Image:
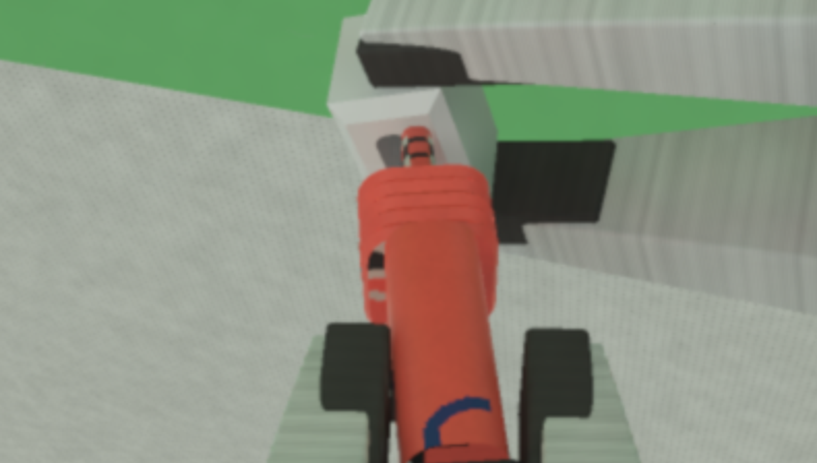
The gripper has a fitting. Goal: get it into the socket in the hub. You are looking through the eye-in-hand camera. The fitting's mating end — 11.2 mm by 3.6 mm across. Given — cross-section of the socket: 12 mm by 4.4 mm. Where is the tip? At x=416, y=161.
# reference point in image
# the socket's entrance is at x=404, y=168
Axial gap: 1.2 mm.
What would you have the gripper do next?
Swing the fitting's back end 9° left and 11° farther from the camera, pivoting on its tip. Roll it 16° counterclockwise, as seen from its back end. Shift the fitting 1.3 mm left and 2.9 mm farther from the camera. Then guide it straight in.

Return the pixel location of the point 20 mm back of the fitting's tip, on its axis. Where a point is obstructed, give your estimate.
x=430, y=278

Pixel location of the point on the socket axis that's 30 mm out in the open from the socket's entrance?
x=373, y=376

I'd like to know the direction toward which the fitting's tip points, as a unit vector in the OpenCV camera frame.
[-0.08, -0.78, 0.62]

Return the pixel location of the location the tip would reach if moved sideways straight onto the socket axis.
x=403, y=176

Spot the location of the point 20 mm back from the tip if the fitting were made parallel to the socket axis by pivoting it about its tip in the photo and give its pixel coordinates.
x=397, y=298

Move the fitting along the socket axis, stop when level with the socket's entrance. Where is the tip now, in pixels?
x=417, y=154
